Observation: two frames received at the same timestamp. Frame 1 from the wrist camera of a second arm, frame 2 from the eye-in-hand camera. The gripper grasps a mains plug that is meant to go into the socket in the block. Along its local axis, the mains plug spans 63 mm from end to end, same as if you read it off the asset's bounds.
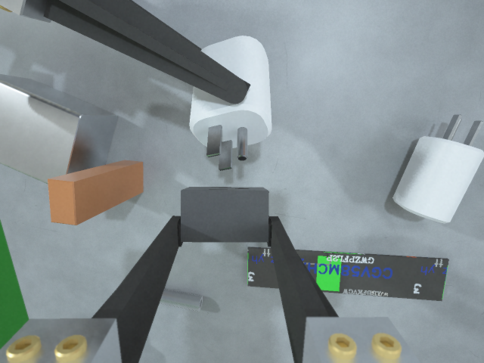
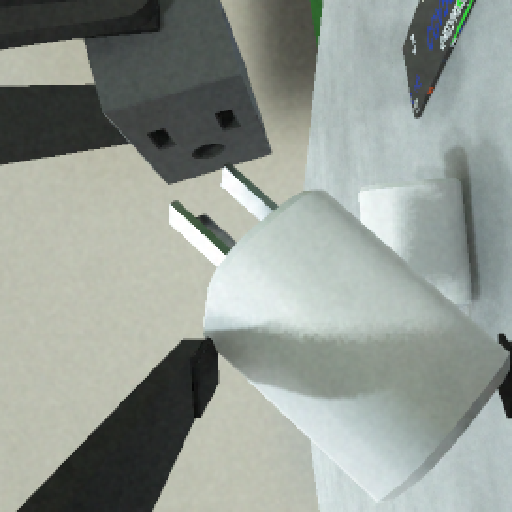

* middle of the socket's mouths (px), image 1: (229, 188)
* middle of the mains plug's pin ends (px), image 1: (230, 160)
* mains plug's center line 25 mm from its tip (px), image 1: (231, 117)
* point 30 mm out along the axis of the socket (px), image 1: (230, 123)
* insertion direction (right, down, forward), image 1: [-0.01, 1.00, 0.06]
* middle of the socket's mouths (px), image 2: (201, 140)
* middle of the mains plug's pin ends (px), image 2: (197, 206)
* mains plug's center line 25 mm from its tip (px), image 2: (292, 292)
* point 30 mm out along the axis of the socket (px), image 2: (243, 284)
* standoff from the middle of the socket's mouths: 0.0127 m
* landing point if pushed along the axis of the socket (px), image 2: (180, 146)
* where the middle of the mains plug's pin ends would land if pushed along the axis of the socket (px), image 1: (229, 189)

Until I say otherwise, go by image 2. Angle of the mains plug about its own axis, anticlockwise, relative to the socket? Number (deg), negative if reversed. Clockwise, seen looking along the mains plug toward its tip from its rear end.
-22

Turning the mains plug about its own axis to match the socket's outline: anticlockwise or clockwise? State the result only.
anticlockwise

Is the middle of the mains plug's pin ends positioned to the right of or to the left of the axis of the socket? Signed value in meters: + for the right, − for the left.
-0.0041

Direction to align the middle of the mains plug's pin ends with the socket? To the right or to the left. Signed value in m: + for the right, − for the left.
0.0041

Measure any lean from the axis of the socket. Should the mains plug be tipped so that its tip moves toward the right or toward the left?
Its tip should move toward the right.
